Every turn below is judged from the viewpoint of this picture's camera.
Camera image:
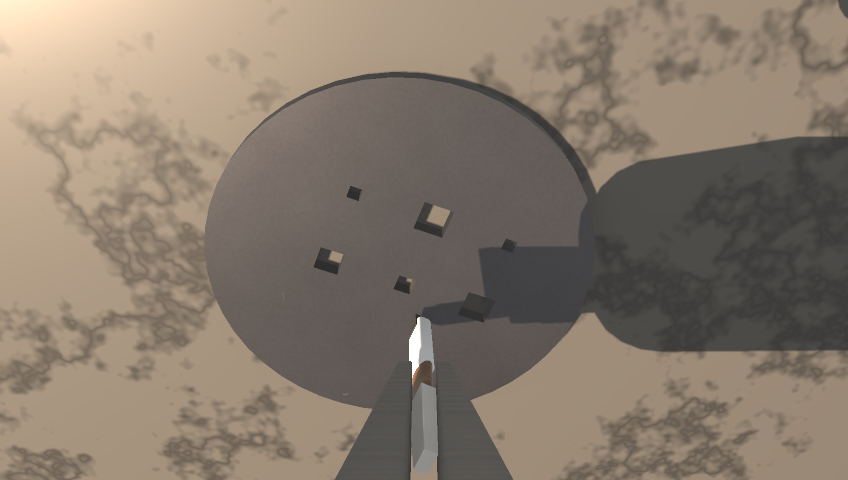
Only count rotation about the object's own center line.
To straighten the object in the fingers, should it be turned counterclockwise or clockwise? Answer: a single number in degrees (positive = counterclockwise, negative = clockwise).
25
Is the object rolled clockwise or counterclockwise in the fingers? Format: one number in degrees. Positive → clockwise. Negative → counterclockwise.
25
